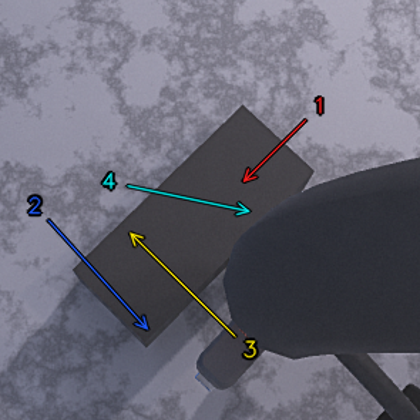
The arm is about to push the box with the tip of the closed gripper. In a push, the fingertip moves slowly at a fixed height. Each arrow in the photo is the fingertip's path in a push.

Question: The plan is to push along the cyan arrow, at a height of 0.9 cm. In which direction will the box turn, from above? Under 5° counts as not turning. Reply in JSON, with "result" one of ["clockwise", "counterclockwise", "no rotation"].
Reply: {"result": "clockwise"}
